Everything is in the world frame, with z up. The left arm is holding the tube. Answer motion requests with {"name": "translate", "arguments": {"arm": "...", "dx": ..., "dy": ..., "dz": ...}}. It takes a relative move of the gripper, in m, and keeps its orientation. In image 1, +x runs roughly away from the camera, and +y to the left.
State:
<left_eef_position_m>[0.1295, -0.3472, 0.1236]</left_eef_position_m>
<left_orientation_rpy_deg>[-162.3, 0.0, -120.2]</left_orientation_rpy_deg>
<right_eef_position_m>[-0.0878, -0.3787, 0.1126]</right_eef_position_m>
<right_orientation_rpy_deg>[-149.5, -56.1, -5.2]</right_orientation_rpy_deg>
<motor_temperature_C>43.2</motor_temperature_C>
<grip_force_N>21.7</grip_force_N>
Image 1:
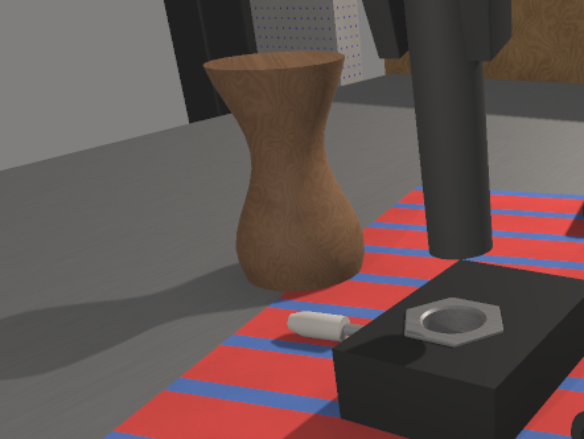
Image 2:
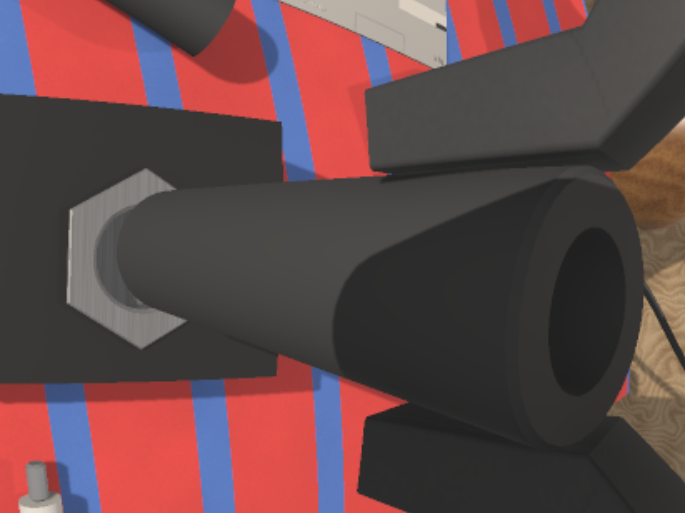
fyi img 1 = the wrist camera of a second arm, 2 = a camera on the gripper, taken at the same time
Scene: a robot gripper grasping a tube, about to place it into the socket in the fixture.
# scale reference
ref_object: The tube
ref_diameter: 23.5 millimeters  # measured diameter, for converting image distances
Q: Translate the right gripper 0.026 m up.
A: {"name": "translate", "arguments": {"arm": "right", "dx": 0.0000, "dy": 0.0000, "dz": 0.0260}}
